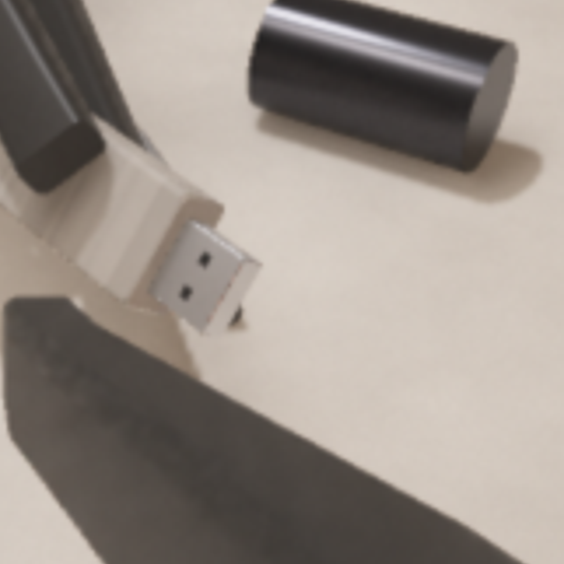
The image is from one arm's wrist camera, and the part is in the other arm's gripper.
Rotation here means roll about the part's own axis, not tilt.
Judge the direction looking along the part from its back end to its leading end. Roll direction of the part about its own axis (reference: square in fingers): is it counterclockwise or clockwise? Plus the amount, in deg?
Clockwise, 18°
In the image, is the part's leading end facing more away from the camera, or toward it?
Toward
